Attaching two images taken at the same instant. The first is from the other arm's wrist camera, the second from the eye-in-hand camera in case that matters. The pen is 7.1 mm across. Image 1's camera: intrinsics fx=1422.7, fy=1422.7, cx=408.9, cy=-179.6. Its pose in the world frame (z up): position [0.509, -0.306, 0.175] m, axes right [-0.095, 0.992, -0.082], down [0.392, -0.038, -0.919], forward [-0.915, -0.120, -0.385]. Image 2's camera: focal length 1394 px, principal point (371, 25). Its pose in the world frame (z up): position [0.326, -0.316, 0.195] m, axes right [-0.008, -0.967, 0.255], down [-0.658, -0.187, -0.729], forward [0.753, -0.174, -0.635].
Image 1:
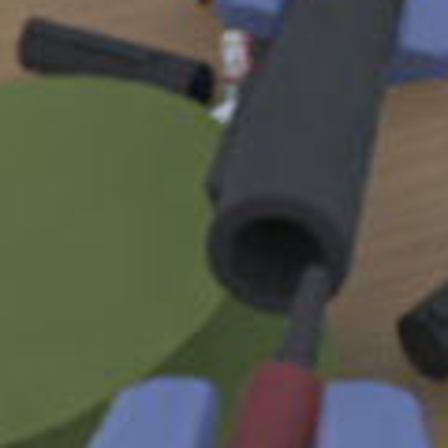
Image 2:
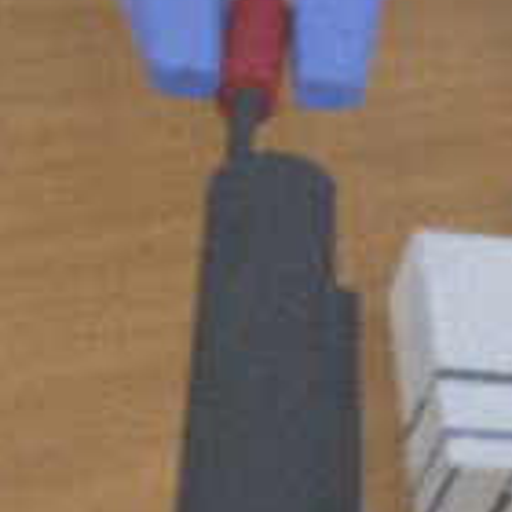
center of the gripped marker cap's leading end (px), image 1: (277, 257)
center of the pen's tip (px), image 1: (317, 275)
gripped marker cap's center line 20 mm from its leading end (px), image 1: (313, 124)
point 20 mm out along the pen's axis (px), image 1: (361, 108)
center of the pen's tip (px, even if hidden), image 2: (234, 168)
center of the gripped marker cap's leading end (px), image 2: (272, 191)
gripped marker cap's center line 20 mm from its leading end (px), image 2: (261, 374)
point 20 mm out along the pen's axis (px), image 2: (209, 319)
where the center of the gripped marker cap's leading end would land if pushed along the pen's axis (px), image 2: (273, 179)
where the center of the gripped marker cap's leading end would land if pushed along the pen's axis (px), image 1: (272, 275)
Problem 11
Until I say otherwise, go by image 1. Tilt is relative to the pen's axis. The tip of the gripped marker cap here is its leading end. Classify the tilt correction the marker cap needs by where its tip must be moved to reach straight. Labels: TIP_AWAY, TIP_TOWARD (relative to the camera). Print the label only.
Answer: TIP_AWAY
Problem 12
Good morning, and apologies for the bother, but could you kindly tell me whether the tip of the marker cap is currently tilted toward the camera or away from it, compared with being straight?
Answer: Toward
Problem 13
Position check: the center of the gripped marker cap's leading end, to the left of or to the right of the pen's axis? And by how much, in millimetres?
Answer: left, 4 mm
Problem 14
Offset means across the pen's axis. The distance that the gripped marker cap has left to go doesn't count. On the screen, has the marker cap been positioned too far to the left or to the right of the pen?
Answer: It has been positioned too far to the left.
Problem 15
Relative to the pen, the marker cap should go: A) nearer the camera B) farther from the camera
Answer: A
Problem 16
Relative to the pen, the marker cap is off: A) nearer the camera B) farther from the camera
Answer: B
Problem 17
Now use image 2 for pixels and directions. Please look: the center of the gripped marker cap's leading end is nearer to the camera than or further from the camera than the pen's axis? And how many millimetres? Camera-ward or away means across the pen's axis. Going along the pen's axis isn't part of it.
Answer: further, 1 mm
